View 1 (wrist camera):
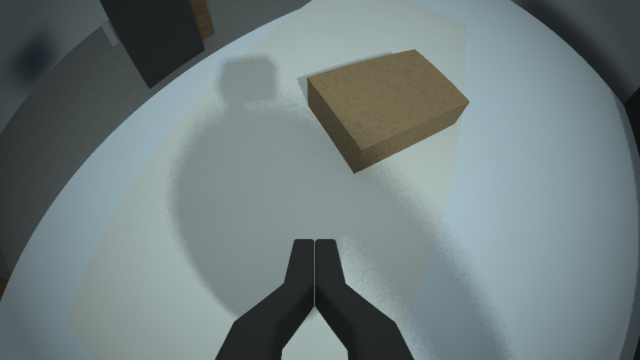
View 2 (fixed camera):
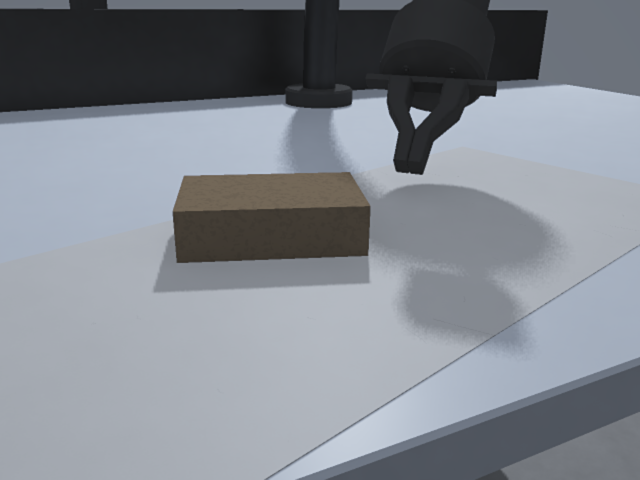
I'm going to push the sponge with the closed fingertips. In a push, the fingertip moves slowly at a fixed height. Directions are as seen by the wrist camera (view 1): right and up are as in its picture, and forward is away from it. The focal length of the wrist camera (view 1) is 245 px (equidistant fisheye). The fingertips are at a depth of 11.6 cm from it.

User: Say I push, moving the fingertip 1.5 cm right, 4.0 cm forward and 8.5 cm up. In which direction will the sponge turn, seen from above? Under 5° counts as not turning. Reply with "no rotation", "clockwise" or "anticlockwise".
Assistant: clockwise

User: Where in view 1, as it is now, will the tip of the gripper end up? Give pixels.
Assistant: (338, 105)

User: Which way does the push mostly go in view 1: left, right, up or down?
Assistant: up

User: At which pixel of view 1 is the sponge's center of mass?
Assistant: (390, 100)

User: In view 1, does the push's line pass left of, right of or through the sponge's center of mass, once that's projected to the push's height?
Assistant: Left of it
